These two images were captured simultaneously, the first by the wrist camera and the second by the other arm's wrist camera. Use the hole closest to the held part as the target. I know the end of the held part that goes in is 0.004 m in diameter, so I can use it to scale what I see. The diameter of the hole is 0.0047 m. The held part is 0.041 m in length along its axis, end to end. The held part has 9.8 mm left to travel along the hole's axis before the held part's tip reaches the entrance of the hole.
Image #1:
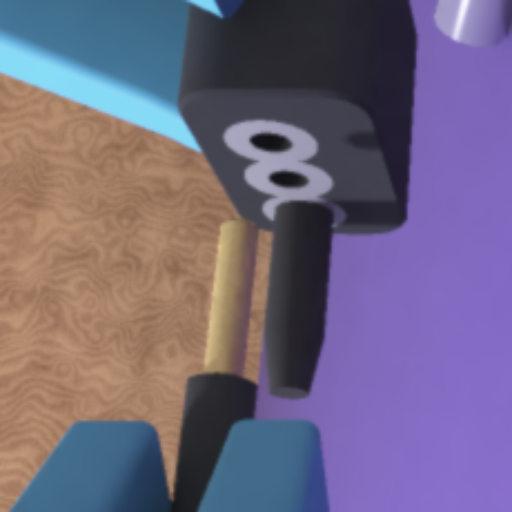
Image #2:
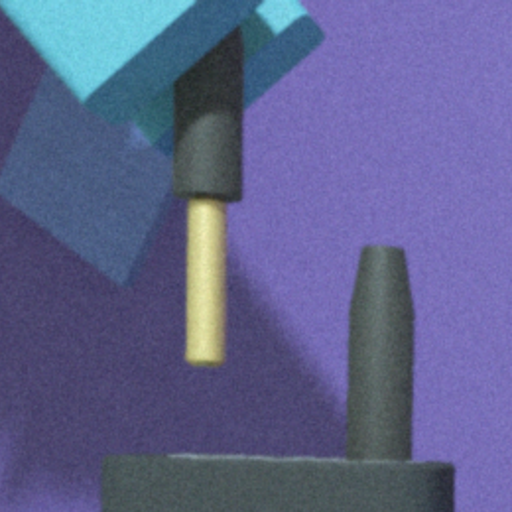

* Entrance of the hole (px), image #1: (271, 142)
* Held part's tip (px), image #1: (240, 223)
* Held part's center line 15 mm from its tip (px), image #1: (225, 356)
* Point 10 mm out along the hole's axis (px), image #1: (263, 226)
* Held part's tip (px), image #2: (206, 366)
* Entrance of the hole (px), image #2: (215, 456)
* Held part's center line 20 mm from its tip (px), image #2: (208, 178)
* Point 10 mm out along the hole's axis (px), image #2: (216, 365)
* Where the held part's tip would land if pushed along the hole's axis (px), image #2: (204, 457)
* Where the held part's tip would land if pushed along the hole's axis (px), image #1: (249, 141)

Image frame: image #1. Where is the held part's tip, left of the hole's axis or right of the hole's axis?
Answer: Left

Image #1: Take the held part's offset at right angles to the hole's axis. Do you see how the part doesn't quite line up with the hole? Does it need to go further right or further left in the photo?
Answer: It needs to go further right.

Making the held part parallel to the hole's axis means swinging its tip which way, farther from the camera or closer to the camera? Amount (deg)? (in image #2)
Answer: 1 deg closer
